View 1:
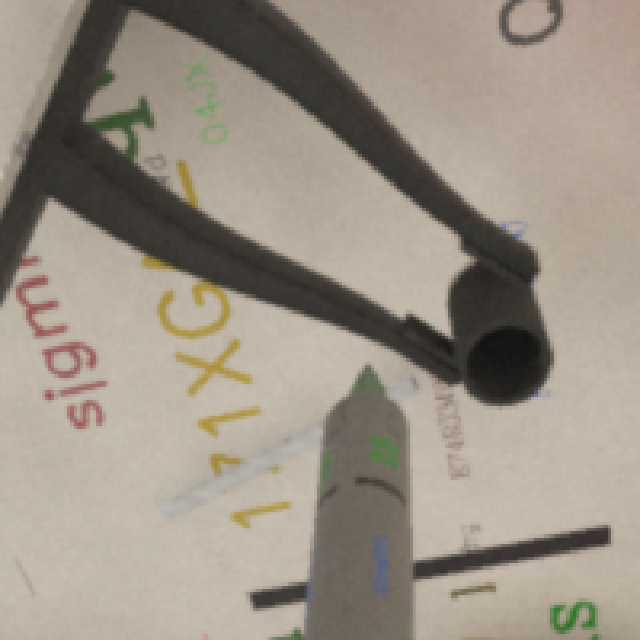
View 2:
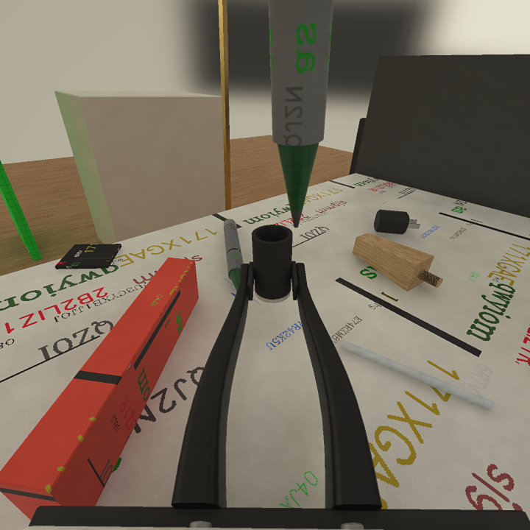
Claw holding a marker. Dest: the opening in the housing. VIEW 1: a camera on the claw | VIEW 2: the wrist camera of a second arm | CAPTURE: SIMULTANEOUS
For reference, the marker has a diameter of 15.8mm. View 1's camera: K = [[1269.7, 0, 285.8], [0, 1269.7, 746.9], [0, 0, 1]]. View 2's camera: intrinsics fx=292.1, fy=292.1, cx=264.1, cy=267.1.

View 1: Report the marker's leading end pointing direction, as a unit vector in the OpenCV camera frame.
[0.06, -0.62, 0.78]
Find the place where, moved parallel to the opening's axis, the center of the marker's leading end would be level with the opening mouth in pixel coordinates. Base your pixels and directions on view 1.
(366,330)
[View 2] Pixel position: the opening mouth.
(272,233)
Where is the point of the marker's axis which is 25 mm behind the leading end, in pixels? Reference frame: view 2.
(297,158)
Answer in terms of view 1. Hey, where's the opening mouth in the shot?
(505,363)
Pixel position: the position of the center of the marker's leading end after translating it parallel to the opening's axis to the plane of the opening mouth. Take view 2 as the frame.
(294,266)
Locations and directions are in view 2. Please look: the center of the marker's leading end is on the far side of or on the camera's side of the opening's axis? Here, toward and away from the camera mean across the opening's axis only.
Camera's side
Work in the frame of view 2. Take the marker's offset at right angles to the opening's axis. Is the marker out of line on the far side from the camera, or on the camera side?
On the camera side, 29.4 mm.
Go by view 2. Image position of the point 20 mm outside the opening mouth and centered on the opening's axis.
(271,194)
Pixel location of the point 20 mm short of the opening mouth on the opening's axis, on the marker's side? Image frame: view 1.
(515,405)
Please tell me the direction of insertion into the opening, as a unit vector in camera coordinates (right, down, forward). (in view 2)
[0.03, 0.83, 0.56]
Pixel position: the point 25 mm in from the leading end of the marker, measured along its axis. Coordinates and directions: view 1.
(366,419)
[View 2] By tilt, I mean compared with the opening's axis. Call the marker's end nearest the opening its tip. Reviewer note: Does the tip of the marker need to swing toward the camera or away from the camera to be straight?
The tip needs to swing 3° toward the camera.
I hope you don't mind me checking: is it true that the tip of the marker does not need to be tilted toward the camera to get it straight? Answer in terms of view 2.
No
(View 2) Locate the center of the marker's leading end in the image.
(296,226)
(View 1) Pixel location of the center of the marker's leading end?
(368,367)
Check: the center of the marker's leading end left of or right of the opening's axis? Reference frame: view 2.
Right
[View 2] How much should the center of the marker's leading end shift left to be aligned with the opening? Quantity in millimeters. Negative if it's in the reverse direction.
10.2
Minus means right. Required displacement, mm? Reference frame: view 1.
-28.1 mm
